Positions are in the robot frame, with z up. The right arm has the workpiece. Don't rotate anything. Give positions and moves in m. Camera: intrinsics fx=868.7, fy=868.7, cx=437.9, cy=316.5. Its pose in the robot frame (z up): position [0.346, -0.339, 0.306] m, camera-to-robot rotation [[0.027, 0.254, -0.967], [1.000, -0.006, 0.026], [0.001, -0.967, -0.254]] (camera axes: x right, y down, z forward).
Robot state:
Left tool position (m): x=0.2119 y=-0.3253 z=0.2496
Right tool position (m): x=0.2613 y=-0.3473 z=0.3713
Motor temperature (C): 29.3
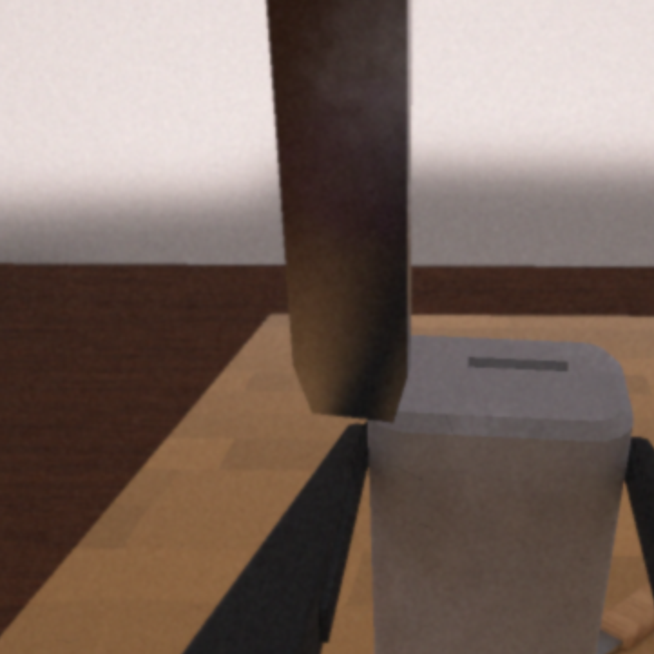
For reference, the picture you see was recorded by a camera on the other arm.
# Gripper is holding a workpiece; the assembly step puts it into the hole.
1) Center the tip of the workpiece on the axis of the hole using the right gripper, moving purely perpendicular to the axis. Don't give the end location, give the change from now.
x=-0.0210 y=0.0255 z=0.0056

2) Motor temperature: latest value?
29.3 C
